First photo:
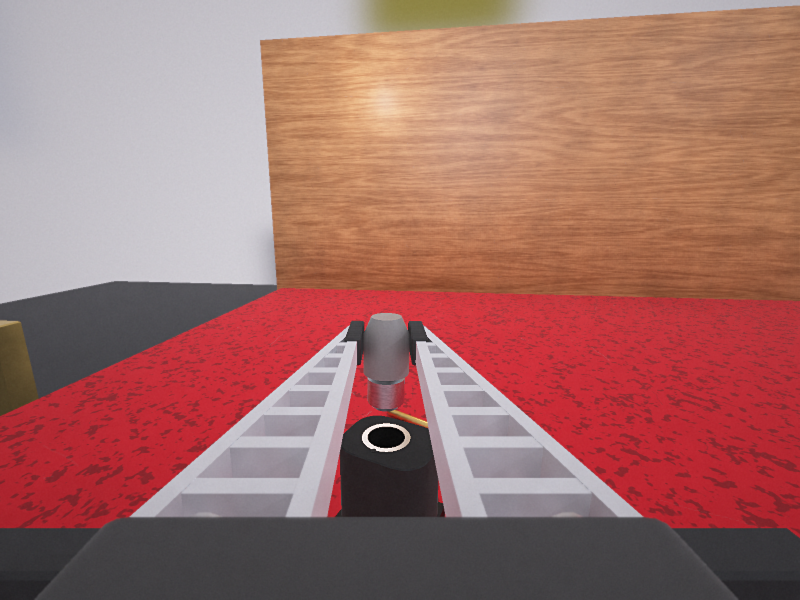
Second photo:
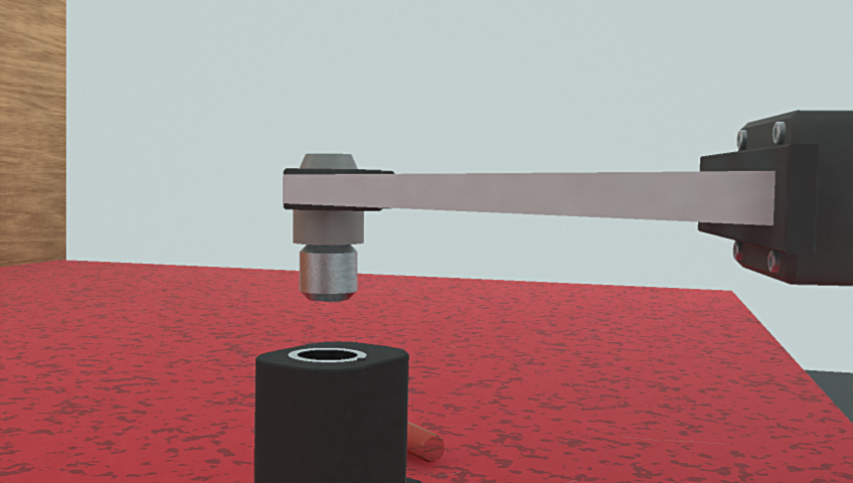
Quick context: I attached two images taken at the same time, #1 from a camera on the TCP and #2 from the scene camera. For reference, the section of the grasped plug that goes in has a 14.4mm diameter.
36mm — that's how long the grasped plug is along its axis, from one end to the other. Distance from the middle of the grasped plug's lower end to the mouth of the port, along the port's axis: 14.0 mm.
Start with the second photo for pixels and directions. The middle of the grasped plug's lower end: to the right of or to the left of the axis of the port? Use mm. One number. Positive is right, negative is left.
0
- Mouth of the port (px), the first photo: (386, 436)
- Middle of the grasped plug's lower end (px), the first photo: (386, 405)
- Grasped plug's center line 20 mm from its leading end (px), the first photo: (386, 356)
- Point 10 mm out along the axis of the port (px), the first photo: (386, 414)
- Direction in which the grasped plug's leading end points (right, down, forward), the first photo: [-0.01, 0.98, 0.21]
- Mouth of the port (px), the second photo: (327, 354)
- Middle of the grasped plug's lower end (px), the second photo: (328, 299)
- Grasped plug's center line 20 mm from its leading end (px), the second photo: (328, 218)
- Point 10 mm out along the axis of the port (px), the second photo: (328, 315)
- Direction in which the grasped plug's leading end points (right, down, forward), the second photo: [-0.01, 1.00, 0.06]
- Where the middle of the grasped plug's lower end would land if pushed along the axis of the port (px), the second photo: (327, 355)
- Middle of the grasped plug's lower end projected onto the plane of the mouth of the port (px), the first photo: (386, 436)
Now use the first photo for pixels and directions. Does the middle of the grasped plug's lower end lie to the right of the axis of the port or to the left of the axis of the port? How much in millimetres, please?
0 mm
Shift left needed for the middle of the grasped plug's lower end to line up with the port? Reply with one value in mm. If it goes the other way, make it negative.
0
